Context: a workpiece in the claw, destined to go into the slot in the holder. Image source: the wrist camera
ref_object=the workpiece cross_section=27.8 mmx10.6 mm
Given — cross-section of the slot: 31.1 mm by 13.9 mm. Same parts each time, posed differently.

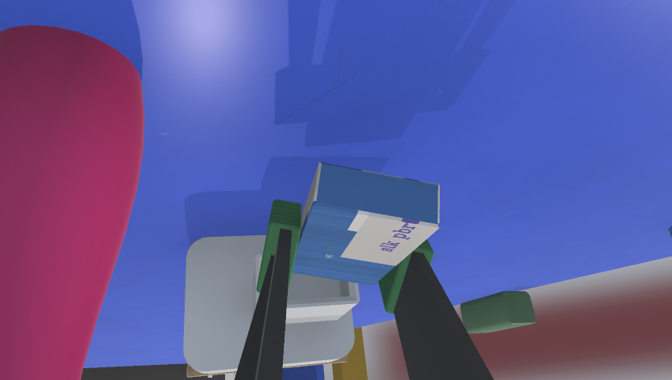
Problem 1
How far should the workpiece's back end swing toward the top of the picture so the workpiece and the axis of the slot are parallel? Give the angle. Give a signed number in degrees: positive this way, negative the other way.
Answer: 0
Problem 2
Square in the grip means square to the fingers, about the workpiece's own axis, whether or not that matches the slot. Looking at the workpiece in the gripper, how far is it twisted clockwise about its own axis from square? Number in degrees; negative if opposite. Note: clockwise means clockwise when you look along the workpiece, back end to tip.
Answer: 0
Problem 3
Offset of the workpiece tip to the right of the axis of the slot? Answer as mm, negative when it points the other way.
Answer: 5.4
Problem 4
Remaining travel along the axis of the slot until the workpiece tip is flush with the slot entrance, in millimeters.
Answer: 21.9 mm

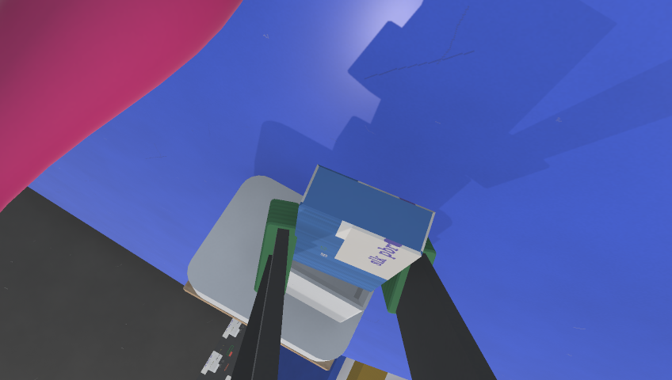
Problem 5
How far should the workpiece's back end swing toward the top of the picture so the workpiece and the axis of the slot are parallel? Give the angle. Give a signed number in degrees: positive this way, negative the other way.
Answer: 2
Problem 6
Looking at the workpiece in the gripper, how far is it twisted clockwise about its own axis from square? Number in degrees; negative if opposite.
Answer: 14
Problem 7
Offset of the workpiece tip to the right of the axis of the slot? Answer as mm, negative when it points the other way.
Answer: 2.1
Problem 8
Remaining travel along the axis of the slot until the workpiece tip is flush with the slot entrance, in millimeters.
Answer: 4.5 mm

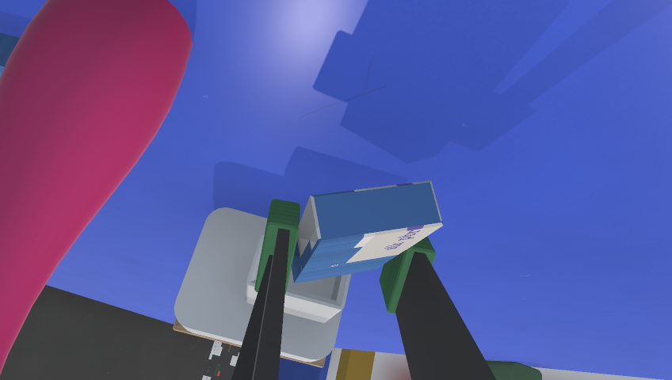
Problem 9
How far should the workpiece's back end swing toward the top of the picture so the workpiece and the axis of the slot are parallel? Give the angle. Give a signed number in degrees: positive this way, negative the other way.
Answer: 4
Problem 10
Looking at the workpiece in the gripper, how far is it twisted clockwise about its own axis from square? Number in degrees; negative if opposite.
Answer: -18
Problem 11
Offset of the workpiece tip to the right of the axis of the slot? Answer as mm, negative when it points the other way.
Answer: 7.1
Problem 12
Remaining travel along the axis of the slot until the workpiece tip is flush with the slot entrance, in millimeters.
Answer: Unclear from nearly end-on: roughly 10 to 29 mm. A look from the side would help.

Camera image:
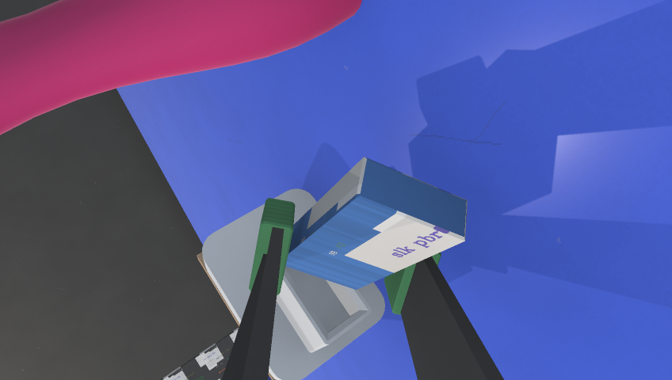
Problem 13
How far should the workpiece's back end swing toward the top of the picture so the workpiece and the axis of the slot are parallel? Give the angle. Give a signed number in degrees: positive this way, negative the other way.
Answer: -1
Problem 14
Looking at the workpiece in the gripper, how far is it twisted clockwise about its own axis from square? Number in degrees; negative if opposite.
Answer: 5
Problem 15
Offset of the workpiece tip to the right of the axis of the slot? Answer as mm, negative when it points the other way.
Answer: -2.3
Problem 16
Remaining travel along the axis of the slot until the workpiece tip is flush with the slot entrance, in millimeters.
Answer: Unclear from nearly end-on: roughly 0 to 17 mm. A look from the side would help.

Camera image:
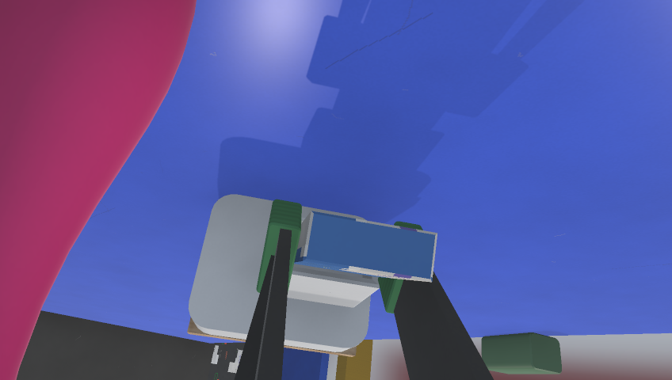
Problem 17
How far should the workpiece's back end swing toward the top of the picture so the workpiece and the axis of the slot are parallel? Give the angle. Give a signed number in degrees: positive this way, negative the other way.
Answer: 14
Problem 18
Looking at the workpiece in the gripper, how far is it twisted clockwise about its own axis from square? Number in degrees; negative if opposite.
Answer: 0
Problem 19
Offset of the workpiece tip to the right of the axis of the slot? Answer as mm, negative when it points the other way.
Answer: 0.3
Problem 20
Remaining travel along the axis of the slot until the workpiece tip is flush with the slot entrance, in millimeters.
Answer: 4.1 mm

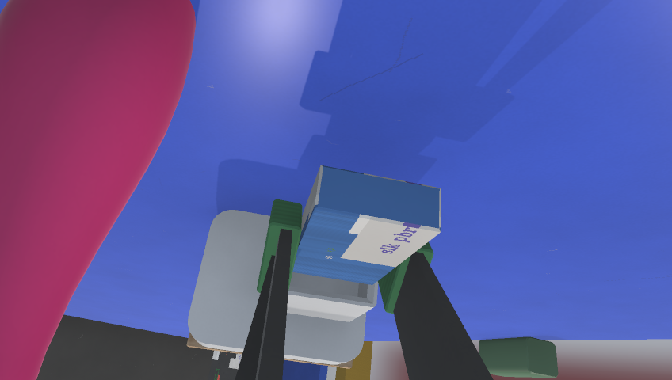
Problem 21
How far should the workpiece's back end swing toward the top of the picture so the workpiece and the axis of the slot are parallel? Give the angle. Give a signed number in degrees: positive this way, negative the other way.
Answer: 0
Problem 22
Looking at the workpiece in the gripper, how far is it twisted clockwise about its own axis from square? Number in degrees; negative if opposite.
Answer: 0
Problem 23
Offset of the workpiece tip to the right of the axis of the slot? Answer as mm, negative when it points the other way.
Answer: 0.0
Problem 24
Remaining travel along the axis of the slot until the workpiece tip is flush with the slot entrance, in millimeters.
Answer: 10.8 mm

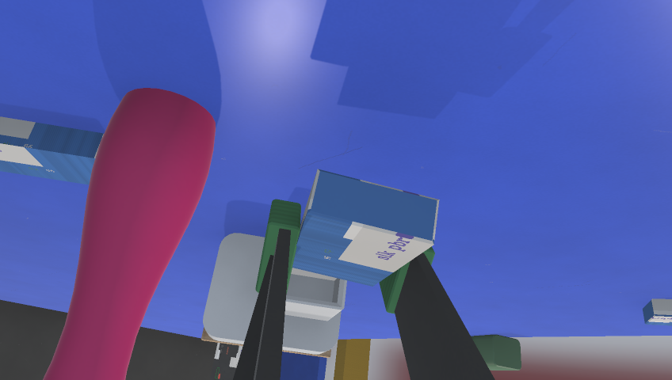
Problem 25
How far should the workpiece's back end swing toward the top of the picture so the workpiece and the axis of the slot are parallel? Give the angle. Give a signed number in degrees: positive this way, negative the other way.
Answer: 2
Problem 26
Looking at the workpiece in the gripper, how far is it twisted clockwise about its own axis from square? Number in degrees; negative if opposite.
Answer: 4
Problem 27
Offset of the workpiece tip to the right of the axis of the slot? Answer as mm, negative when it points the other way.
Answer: -0.3
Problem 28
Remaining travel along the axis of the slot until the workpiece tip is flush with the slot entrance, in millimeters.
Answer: Unclear from nearly end-on: roughly 49 to 72 mm. A look from the side would help.
